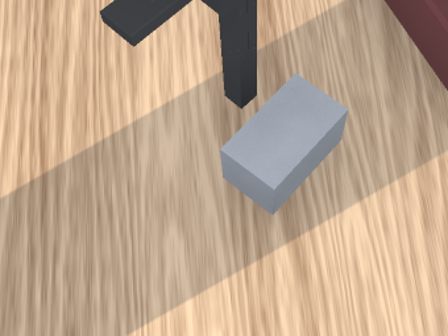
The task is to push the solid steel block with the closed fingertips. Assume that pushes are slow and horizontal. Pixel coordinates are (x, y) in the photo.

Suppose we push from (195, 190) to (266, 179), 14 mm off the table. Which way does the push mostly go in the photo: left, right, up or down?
right

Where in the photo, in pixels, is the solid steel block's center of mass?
(284, 144)

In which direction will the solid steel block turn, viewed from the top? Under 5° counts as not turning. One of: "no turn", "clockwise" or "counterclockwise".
counterclockwise
